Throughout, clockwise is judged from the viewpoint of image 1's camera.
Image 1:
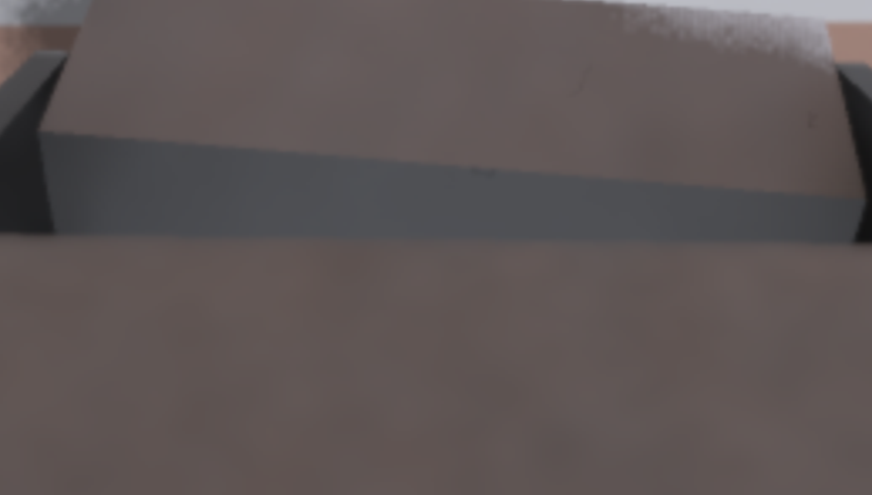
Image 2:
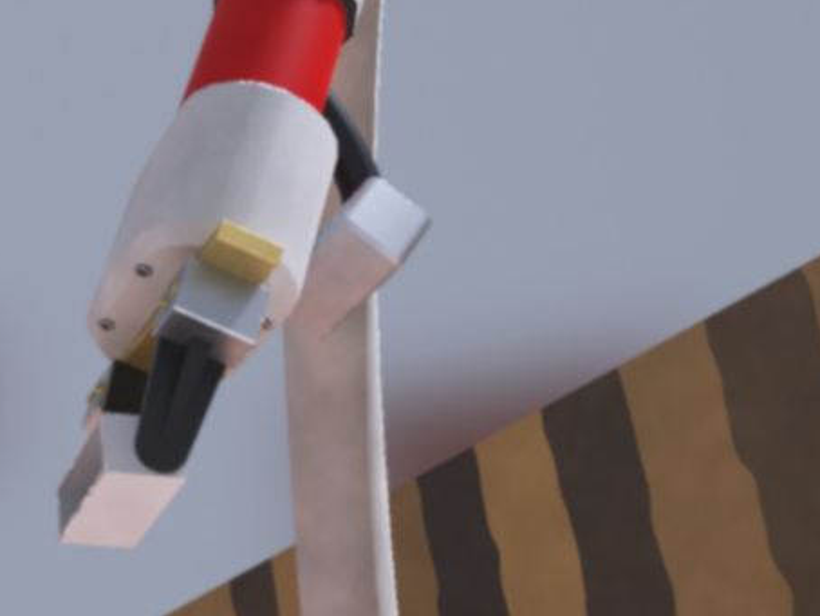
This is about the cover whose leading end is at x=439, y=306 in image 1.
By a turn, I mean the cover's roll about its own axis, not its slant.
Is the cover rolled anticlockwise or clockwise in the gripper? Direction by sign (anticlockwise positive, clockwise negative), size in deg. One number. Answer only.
-4
